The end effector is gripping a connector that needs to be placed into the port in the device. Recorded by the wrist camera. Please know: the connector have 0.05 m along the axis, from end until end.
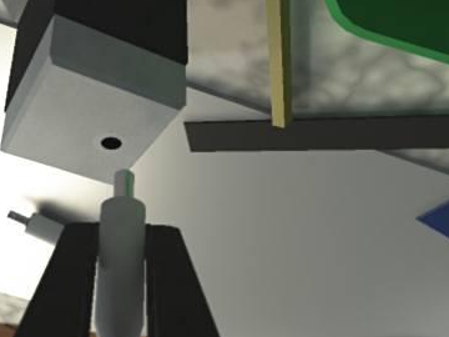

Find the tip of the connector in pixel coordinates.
(124, 172)
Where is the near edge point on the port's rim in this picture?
(111, 136)
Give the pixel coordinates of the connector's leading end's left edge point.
(117, 172)
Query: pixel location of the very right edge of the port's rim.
(121, 143)
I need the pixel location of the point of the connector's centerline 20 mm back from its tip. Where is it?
(122, 238)
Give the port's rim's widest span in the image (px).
21
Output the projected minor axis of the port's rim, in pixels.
13
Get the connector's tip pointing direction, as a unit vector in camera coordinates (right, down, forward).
[0.02, -0.87, 0.49]
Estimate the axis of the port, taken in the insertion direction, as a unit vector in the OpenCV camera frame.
[0.02, -0.87, 0.49]
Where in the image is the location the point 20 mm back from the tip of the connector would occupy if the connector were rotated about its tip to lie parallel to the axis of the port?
(121, 238)
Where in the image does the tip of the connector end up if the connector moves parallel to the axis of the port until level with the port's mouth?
(125, 148)
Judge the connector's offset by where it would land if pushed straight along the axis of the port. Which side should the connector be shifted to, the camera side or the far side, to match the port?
The camera side, 1.9 mm.
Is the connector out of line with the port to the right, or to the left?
right
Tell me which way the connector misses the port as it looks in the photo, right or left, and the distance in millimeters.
Right, 3.9 millimeters
